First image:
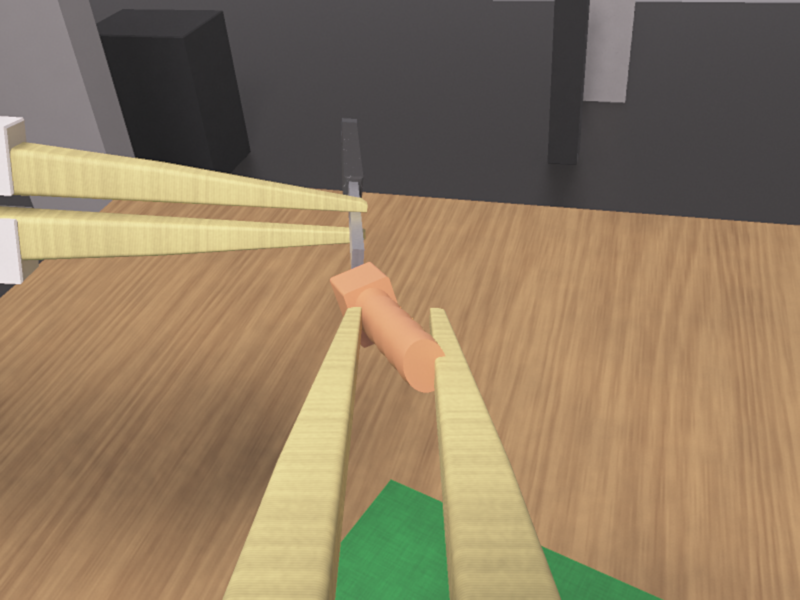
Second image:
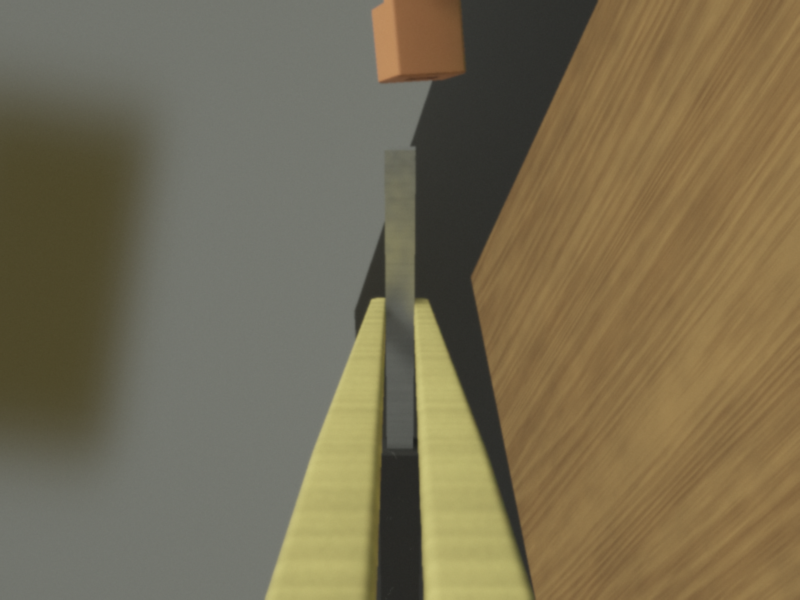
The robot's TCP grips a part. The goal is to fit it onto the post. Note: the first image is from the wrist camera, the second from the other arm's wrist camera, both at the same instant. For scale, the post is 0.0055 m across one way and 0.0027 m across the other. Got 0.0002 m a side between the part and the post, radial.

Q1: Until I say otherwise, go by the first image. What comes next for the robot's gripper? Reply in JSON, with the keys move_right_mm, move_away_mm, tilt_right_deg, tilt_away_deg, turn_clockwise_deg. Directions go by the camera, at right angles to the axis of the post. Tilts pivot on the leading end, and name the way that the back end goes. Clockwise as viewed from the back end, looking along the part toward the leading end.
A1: {"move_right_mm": 0.2, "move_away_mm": -3.7, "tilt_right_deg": -14, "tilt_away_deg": 4, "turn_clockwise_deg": 22}
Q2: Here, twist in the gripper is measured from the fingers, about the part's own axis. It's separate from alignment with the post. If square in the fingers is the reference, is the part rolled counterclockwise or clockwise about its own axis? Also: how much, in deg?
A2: counterclockwise, 19 deg
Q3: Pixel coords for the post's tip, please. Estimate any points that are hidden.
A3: (357, 260)
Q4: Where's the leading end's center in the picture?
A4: (359, 295)
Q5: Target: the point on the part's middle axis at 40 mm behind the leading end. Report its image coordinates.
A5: (422, 362)
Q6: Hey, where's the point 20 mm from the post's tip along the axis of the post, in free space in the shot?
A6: (359, 293)
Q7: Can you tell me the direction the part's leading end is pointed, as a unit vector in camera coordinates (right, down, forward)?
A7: [-0.32, -0.29, 0.90]
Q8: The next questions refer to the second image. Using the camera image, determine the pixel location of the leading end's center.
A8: (421, 78)
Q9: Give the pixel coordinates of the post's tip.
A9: (400, 148)
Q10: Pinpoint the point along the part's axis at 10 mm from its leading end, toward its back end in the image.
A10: (416, 17)
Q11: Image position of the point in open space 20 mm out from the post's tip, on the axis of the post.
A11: (400, 29)
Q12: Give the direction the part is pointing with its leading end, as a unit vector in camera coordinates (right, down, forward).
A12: [0.09, 0.98, 0.18]
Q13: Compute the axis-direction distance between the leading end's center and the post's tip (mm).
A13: 12.0 mm
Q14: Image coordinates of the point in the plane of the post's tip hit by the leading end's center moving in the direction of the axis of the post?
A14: (421, 147)
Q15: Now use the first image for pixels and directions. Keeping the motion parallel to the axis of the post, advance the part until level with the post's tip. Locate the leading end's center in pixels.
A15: (357, 275)
